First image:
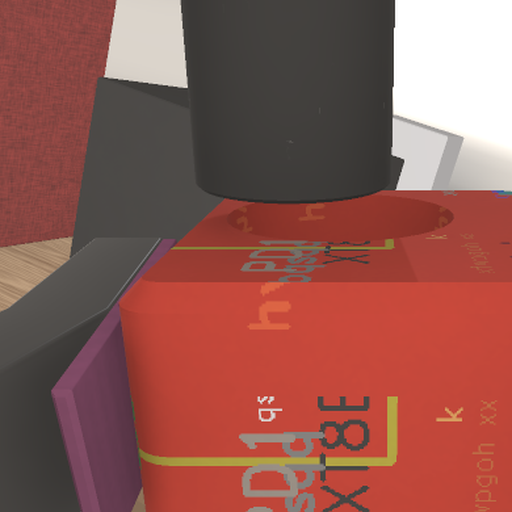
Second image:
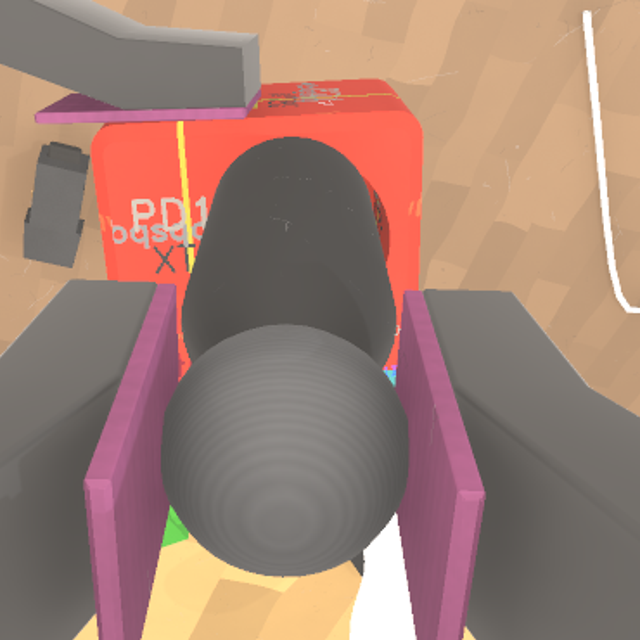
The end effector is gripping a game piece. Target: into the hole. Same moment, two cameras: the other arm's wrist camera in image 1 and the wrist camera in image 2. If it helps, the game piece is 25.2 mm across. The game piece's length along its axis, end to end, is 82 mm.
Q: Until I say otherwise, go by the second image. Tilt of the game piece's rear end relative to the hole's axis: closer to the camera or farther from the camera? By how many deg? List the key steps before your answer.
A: Leading end at [291, 217]
50 mm back along its center line: [287, 353]
If it were straight, that would be at [305, 347]
The difference has a component of 4.0 px farther from the camera
At about 8.33 px/mm, that's 4.0 / 8.33 = 0.5 mm
Its rear end leans asin(0.5 / 50) = 1° that way, so its leading end points closer to the camera
Answer: 1° farther
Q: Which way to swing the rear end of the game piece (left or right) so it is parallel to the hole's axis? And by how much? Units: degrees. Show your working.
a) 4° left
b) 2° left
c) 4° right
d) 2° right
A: Leading end at [291, 217]
50 mm back along its center line: [287, 353]
If it were straight, that would be at [305, 347]
The difference has a component of 18.5 px left
At about 9.14 px/mm, that's 18.5 / 9.14 = 2.0 mm
Its rear end leans asin(2.0 / 50) = 2° that way, so its leading end points right
Answer: d
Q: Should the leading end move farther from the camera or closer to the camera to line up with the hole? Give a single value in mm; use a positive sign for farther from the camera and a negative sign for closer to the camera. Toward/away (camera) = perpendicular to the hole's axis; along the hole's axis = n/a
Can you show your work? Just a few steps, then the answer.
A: The second image: leading end at [291, 217], hole at [298, 244]
The first image: leading end at [294, 182], hole at [341, 214]
Let g be the gap along the axis, d the offset away from the second image's camera, and s the offset to the right in the second image
s ≈ -0.6 mm
In the second image it looks -4.3 mm out along the axis: 0.31 g + 0.95 d + 0.01 s = -4.3
In the first image it looks 4.2 mm out along the axis: 0.98 g + 0.01 d + 0.21 s = 4.2
Solving: g = 4.5 mm, d = -6.0 mm
Answer: +6.0
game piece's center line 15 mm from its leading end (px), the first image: [291, 60]
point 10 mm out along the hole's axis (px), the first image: [339, 138]
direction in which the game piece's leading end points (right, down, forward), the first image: [-0.01, 0.93, 0.37]
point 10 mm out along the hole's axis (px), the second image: [300, 264]
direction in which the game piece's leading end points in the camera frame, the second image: [0.03, -0.48, 0.88]
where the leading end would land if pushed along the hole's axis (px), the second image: [290, 209]
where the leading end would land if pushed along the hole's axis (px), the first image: [296, 216]
